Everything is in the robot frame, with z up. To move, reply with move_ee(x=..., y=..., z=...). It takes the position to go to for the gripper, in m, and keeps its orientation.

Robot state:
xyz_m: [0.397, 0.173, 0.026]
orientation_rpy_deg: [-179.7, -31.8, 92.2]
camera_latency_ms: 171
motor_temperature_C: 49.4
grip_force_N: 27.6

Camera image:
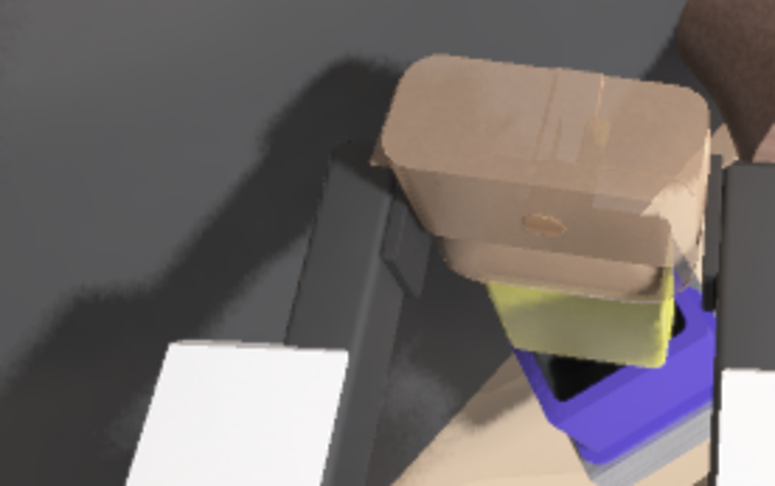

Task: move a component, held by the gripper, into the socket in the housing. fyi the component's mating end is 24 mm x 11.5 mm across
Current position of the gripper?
[0.397, 0.173, 0.026]
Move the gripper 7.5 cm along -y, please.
move_ee(x=0.397, y=0.098, z=0.026)
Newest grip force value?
27.6 N
